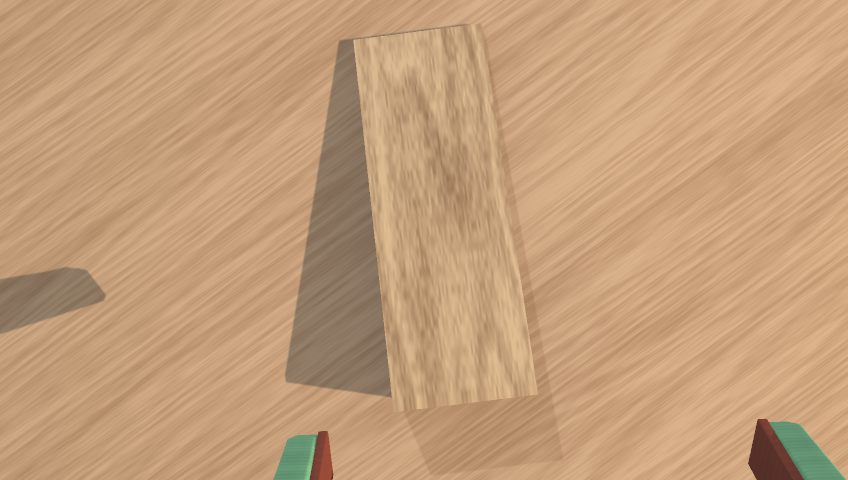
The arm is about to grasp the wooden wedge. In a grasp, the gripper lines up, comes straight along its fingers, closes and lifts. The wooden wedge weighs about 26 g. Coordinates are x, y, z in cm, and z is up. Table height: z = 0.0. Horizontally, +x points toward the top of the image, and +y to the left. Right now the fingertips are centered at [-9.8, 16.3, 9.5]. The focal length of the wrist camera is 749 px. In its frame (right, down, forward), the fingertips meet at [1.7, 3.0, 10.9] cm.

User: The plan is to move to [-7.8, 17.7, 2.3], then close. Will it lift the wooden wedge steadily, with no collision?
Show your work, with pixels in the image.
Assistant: Open fingertips: [314, 299] and [566, 291]
Their height above the table: 2.3 cm
Way in: clear.
Between the pads: nothing. They close 0.5 cm short of it.
Answer: No
